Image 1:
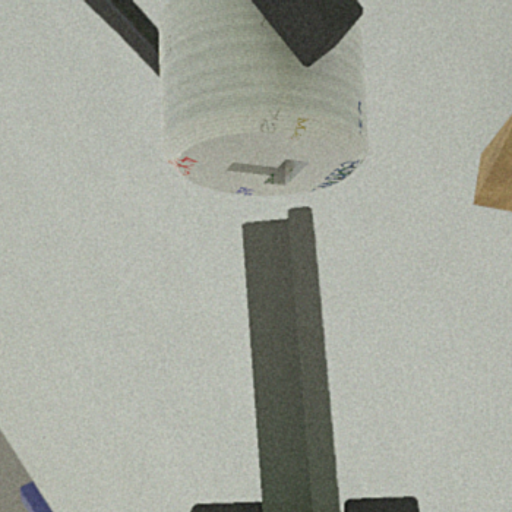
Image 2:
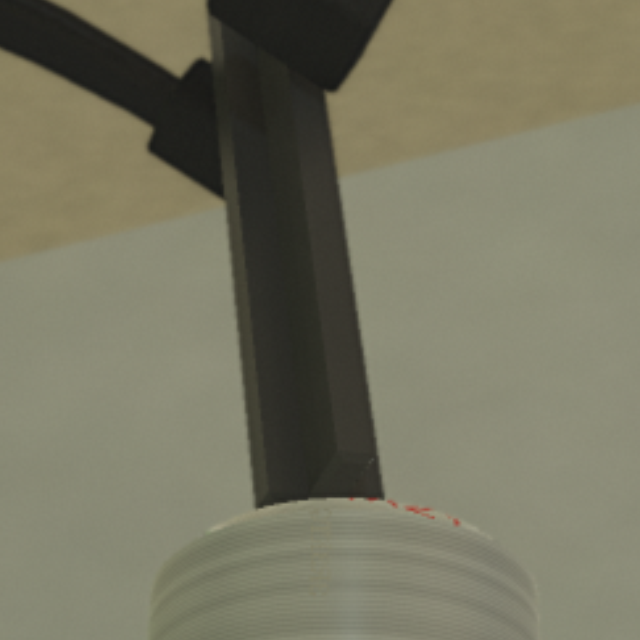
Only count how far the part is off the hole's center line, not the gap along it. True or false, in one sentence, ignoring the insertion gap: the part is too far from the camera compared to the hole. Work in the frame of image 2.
True, it is too far from the camera.
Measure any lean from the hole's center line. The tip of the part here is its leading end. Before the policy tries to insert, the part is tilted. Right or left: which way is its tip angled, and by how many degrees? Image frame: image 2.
Right, 7 degrees
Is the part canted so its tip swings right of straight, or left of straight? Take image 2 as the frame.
Right
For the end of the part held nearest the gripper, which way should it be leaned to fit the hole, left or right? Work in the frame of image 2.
right
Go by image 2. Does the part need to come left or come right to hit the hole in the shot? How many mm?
Right, 3 mm
